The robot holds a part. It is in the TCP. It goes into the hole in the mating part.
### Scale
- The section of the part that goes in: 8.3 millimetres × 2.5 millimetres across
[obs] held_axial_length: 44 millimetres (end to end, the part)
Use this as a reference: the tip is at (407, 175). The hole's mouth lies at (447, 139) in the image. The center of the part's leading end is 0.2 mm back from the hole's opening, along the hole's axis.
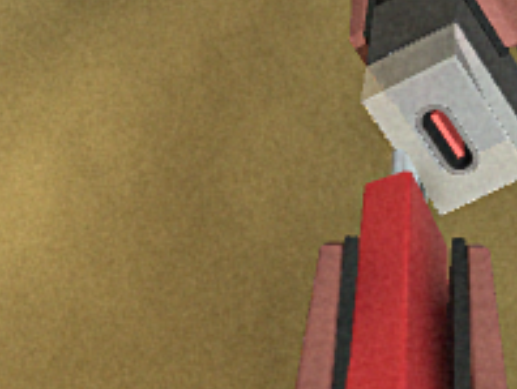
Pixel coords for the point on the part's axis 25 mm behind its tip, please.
(402, 339)
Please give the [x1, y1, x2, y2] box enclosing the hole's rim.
[421, 110, 473, 169]
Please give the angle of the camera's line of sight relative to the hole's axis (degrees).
36°
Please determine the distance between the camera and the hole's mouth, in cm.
13.1 cm
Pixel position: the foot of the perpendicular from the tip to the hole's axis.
(447, 140)
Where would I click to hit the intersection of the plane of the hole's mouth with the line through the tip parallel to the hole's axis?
(407, 174)
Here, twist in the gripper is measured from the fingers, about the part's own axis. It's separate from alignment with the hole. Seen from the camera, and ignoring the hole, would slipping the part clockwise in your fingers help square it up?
Yes
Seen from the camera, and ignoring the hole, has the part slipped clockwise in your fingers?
No
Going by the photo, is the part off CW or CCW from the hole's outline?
It's off 9° CW.
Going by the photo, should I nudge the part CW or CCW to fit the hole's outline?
Nudge it 9° CCW.
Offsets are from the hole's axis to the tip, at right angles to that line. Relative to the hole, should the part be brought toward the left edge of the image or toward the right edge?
It should be brought toward the right edge.
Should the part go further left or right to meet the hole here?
right
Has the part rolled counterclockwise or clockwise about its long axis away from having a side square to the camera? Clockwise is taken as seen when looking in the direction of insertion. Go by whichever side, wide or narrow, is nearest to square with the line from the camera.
counterclockwise
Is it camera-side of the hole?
No.
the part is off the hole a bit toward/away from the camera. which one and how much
away, 5 mm
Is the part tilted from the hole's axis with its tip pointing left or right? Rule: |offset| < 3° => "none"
none
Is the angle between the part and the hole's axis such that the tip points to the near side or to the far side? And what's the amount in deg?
0°
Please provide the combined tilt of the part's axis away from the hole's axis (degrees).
1°
